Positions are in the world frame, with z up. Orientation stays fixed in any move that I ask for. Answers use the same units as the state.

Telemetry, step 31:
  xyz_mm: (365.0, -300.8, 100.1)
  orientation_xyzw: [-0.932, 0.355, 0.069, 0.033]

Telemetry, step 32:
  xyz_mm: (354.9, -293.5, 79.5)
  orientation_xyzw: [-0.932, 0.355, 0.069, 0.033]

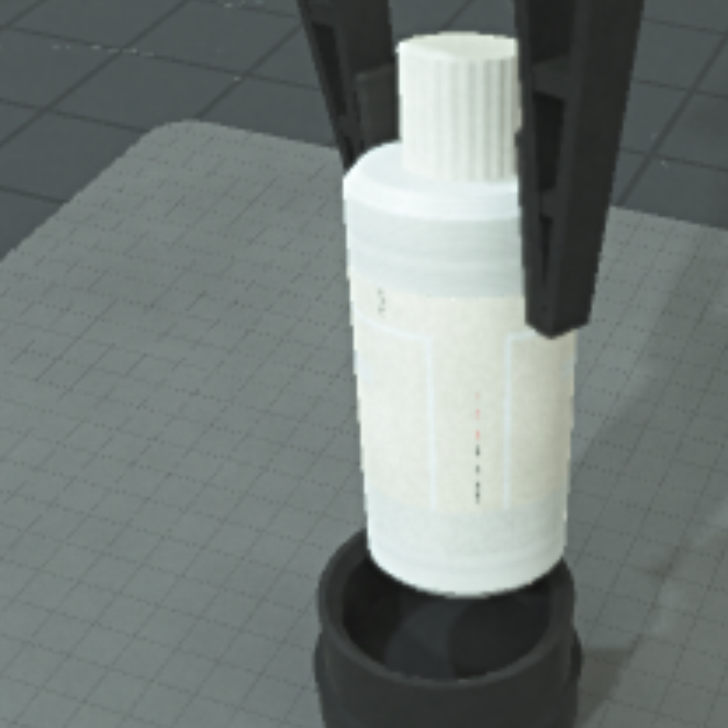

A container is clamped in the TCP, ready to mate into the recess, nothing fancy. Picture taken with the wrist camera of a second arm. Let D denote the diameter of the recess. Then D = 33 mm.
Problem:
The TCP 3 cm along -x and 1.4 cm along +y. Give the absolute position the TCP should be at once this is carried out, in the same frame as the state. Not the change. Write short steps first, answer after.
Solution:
Now at (354.9, -293.5, 79.5)
Move by (-30.0, 14.0, 0.0)
x: 354.9 - 30.0 = 324.9
y: -293.5 + 14.0 = -279.5
z: 79.5 + 0.0 = 79.5
Answer: (324.9, -279.5, 79.5)

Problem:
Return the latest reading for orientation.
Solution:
[-0.932, 0.355, 0.069, 0.033]

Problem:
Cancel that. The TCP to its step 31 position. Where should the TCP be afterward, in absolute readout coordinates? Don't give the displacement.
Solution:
(365.0, -300.8, 100.1)
